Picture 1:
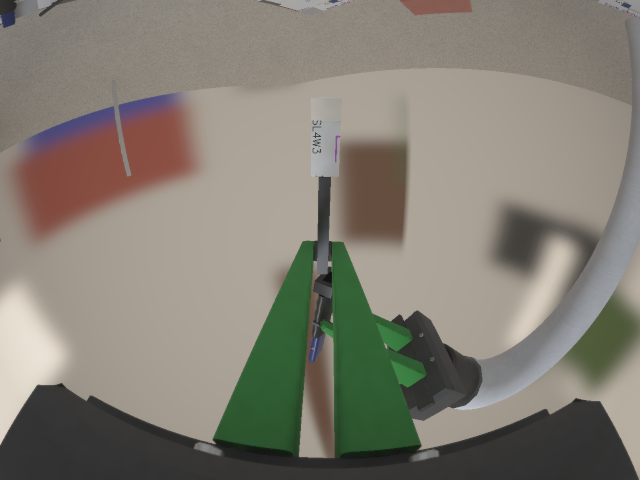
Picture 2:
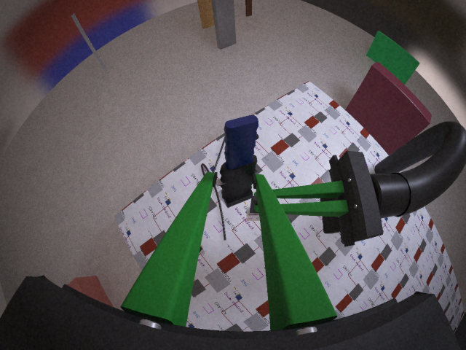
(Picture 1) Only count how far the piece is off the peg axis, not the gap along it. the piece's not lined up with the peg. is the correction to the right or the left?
to the left
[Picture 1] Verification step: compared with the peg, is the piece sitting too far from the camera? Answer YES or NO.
YES
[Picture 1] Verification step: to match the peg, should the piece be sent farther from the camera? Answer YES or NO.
NO
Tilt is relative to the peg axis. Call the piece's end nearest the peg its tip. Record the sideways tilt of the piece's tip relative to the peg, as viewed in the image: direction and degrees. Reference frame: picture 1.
Right, 7°
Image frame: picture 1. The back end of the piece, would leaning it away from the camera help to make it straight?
Yes
